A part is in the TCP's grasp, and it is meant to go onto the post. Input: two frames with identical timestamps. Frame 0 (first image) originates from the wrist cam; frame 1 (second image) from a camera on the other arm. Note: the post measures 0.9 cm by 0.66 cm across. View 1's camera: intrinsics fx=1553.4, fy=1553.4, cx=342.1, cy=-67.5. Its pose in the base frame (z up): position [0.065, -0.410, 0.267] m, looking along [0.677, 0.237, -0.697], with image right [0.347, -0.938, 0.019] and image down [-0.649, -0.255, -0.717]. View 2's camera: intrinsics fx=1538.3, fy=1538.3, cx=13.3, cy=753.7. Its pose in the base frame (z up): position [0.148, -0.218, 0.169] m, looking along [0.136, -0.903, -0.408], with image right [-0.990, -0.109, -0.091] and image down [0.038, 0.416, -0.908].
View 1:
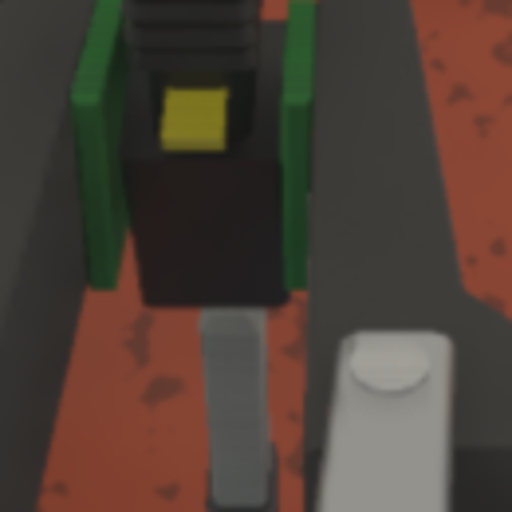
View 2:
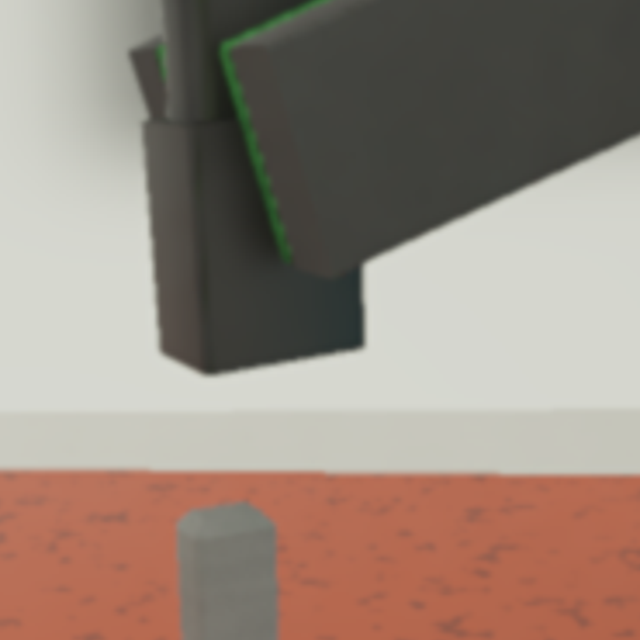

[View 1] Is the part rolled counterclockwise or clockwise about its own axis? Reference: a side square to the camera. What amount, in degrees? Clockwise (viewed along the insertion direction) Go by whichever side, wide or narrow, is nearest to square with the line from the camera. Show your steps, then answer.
Across its leading end, its midline runs from [147, 237] to [292, 237]
Square to the camera, that would run from [147, 245] to [292, 229]
So it's rolled about 7° clockwise
So: clockwise, 7°
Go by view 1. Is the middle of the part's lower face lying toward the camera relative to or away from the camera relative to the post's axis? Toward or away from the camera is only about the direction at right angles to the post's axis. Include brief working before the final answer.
View 1: leading end at [220, 237], post at [232, 289]
View 2: leading end at [259, 352], post at [224, 508]
Let g be the gap along the axis, d the offset away from view 1's camera, and s the offset to the right in view 1
s ≈ -0.9 mm
In view 1 it looks 4.9 mm out along the axis: 0.54 g + 0.84 d = 4.9
In view 2 it looks 14.7 mm out along the axis: 0.96 g - 0.12 d + 0.24 s = 14.7
Solving: g = 15.1 mm, d = -3.8 mm
So: toward
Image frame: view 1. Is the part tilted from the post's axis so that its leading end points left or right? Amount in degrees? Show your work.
Leading end at [220, 237]
30 mm back along its center line: [201, 18]
If it were straight, that would be at [207, 27]
The difference has a component of 5.7 px left
At about 12.09 px/mm, that's 5.7 / 12.09 = 0.5 mm
Its back end leans asin(0.5 / 30) = 1° that way, so its leading end points right
So: right, 1°
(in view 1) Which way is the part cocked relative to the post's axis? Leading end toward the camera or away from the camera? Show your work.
If it were straight, the part would be seen about 35° from end-on
It's seen about 37° from end-on
Its back end leans 37 - 35 = 2° away from the camera, so its leading end points toward the camera
So: toward
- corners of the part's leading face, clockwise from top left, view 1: [155, 170], [294, 170], [290, 310], [139, 310]
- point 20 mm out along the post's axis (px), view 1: [225, 172]
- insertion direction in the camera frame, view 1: [-0.02, 0.72, 0.70]
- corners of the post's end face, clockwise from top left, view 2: [188, 509], [247, 499], [262, 508], [201, 518]
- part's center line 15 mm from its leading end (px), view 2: [251, 188]
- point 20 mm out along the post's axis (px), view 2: [217, 303]
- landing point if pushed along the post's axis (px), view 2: [263, 504]
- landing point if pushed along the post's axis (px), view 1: [225, 322]
